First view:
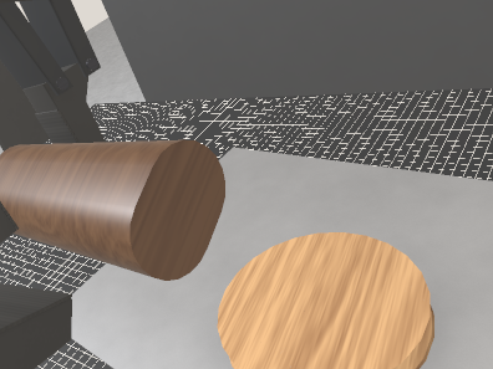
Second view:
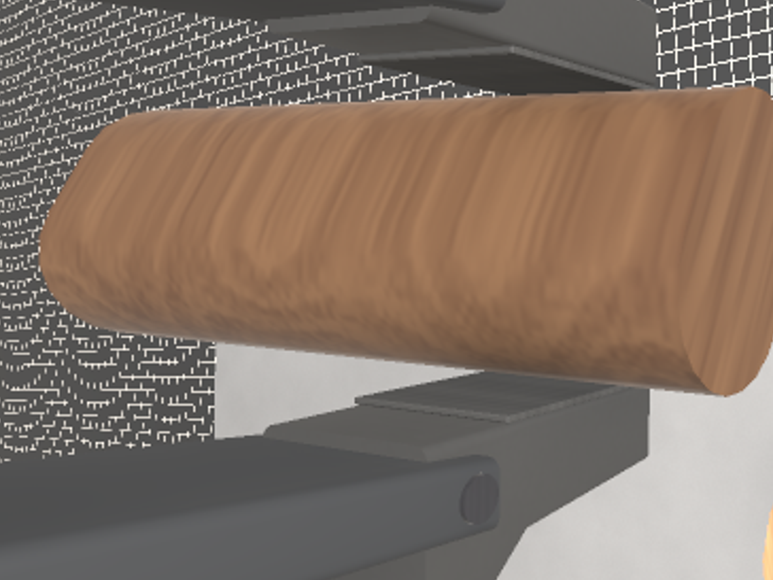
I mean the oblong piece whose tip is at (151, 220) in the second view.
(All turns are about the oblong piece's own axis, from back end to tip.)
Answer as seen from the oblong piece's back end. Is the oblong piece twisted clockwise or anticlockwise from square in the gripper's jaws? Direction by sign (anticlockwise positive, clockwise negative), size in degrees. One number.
-27
